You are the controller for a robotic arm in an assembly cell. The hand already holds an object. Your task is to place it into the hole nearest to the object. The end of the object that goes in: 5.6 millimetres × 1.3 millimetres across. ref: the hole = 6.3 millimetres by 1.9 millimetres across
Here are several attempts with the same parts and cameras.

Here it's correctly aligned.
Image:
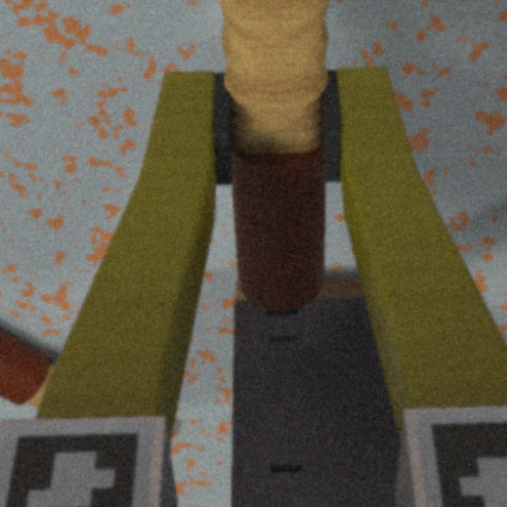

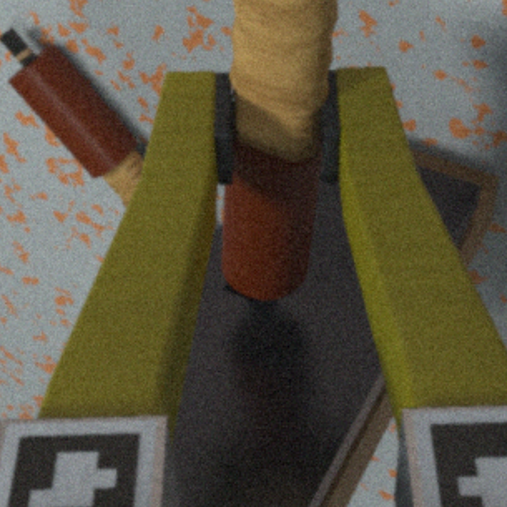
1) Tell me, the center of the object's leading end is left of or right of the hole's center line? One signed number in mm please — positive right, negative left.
3.8
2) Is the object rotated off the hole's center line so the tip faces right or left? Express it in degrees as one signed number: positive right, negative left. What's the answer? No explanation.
-4
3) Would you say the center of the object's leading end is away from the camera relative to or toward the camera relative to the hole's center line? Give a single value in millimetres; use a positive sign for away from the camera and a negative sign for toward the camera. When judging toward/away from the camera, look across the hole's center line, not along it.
-2.4
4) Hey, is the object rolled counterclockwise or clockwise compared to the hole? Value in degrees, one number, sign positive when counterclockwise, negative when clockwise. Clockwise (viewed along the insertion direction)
2
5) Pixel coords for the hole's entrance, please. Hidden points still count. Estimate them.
(240, 292)
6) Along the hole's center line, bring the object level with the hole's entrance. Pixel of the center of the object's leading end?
(262, 301)
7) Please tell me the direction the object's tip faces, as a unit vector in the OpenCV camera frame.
[-0.07, 0.69, 0.72]
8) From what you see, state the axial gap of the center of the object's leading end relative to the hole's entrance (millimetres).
1.0 mm

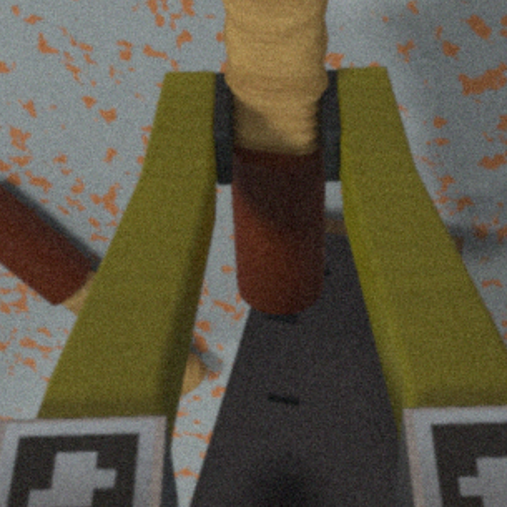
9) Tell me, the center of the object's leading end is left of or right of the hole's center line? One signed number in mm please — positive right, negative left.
-0.1
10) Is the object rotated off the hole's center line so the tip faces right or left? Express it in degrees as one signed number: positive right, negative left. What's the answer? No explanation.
0
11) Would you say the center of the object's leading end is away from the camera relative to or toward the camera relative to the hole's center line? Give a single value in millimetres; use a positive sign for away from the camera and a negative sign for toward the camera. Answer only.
0.0
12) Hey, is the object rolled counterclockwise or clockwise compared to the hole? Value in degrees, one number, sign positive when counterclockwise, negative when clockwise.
0
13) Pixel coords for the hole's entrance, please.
(283, 399)
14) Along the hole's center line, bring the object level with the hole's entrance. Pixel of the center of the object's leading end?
(282, 398)
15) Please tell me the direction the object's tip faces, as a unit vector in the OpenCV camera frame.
[0.01, 0.76, 0.65]
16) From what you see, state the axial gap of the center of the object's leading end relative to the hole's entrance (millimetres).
22.5 mm

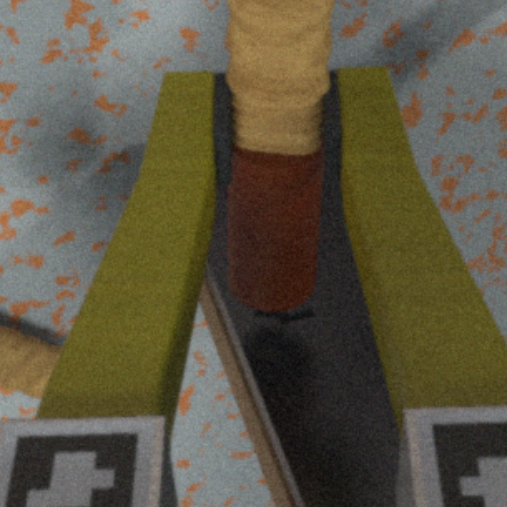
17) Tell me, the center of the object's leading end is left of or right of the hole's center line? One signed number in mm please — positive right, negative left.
-4.6
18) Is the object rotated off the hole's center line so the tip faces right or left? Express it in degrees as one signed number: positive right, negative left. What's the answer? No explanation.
-2
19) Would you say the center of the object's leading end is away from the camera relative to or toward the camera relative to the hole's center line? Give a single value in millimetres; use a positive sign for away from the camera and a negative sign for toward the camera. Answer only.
-1.3
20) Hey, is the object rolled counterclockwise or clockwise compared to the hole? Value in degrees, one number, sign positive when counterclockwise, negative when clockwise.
-27
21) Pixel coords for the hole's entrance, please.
(296, 316)
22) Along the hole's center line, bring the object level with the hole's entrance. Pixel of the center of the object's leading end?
(270, 322)
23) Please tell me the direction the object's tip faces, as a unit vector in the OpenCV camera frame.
[-0.03, 0.75, 0.66]
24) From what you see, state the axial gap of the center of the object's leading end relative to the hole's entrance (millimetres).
1.8 mm

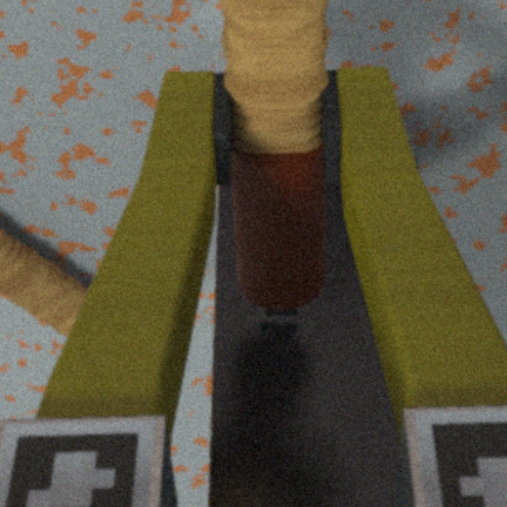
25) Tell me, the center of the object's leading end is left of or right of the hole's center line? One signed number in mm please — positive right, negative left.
0.3
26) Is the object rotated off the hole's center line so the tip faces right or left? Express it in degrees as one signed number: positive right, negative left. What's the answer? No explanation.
5
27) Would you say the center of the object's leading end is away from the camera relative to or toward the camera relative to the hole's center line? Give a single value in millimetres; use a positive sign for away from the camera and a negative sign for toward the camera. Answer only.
1.2
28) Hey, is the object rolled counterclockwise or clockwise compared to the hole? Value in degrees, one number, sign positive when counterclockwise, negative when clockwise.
0
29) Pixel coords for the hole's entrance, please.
(279, 326)
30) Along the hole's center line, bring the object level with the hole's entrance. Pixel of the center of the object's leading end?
(281, 321)
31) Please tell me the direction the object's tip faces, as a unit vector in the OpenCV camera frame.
[0.01, 0.74, 0.67]
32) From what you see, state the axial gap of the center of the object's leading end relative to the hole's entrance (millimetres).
2.3 mm

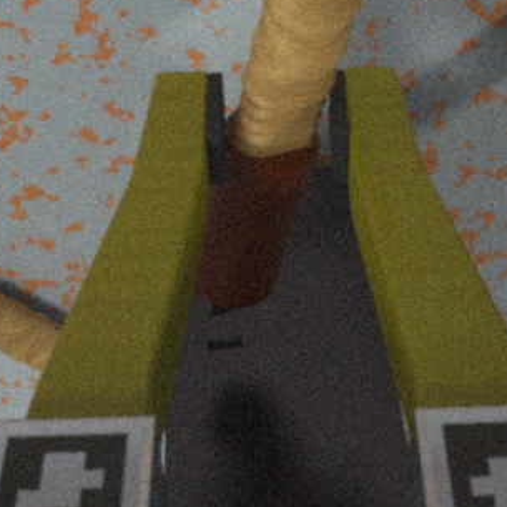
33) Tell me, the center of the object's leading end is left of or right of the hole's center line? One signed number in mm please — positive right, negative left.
-0.3
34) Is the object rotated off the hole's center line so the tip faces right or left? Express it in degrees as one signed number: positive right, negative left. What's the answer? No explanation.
-14
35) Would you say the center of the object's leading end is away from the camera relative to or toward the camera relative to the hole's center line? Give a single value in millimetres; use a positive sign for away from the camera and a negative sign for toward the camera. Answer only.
-1.6
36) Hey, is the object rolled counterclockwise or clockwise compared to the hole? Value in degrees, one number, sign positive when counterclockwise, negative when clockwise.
26
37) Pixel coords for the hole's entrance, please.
(225, 344)
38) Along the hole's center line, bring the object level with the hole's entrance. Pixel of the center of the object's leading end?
(224, 351)
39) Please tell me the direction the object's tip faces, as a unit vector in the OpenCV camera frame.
[-0.23, 0.73, 0.64]
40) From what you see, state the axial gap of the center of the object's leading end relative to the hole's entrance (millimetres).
11.2 mm

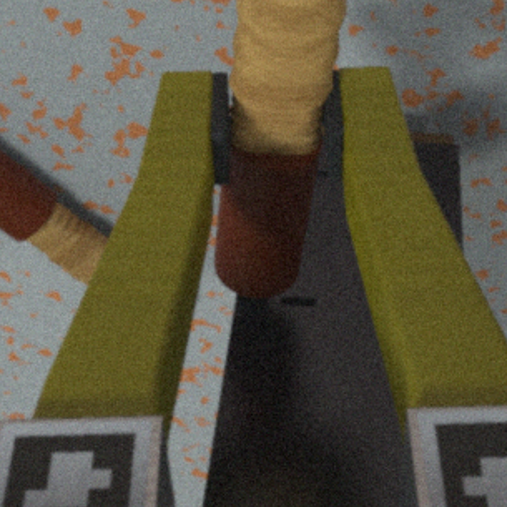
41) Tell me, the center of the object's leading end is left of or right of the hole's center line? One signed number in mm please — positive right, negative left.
-8.1
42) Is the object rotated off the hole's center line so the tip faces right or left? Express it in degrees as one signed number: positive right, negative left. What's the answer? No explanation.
-5
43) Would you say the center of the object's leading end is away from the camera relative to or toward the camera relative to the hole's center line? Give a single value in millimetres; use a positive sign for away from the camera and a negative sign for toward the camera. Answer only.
1.0
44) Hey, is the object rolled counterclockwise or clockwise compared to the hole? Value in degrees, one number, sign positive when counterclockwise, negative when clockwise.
6
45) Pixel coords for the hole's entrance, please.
(298, 301)
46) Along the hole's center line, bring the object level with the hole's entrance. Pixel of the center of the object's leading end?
(252, 297)
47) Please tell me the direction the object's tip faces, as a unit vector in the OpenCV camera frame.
[-0.11, 0.68, 0.73]
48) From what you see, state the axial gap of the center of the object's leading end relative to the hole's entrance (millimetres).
0.4 mm
